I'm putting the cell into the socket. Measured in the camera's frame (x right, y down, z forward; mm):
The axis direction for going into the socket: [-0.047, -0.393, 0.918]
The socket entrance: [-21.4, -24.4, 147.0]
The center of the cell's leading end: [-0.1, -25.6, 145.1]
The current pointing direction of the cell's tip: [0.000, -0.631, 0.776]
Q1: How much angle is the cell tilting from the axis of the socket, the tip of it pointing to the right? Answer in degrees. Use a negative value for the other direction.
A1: +3

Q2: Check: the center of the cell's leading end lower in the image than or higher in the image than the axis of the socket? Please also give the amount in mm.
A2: 1.8 mm higher

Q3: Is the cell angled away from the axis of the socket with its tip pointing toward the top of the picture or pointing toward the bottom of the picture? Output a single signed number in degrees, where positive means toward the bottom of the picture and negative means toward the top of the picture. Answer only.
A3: -16

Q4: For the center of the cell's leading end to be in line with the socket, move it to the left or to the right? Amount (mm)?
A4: 21.2 mm left
